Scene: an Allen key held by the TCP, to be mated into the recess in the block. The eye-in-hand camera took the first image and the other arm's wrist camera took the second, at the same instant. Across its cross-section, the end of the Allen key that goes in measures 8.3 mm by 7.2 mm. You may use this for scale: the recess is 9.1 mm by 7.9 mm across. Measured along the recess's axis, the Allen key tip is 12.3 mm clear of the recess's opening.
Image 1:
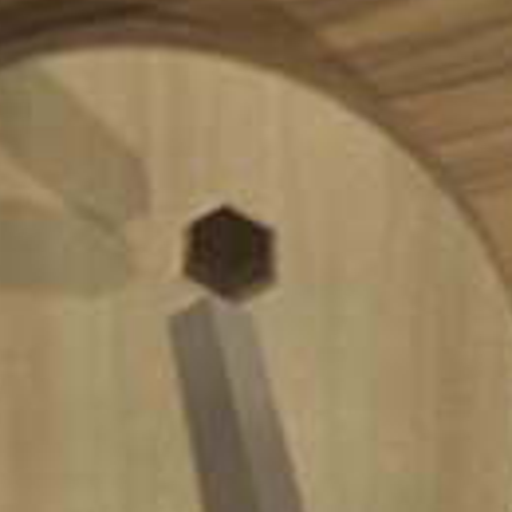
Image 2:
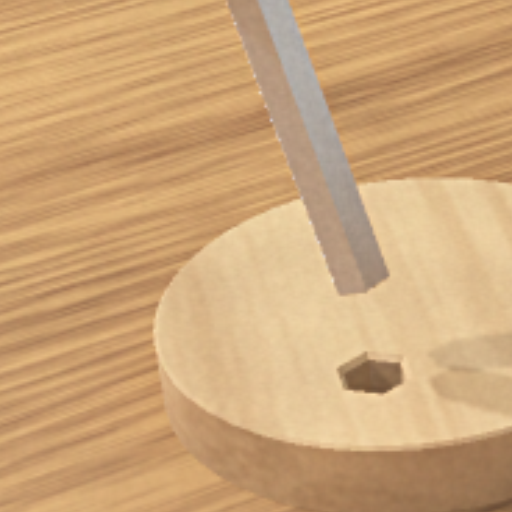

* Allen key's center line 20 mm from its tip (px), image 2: x=312, y=148
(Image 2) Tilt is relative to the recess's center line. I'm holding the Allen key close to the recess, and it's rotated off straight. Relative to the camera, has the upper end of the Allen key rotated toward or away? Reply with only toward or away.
away
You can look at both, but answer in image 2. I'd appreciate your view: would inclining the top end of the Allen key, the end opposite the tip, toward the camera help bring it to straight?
Yes
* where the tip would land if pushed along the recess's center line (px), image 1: x=223, y=287
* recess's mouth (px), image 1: x=224, y=255
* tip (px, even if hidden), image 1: x=209, y=334
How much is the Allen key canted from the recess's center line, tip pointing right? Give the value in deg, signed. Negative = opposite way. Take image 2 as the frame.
14
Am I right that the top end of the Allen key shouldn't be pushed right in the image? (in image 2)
No
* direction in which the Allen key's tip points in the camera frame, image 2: [0.32, 0.86, 0.41]
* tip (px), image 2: x=363, y=283
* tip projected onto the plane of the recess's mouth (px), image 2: x=371, y=360
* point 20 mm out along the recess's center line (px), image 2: x=361, y=244
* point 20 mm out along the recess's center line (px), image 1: x=199, y=330
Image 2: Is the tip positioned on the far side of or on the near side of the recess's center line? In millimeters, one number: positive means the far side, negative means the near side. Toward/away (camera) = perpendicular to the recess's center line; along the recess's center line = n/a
3
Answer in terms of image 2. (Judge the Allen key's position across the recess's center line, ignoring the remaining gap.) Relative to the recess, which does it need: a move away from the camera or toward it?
toward
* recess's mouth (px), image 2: x=374, y=372
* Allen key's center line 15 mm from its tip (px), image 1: x=230, y=430
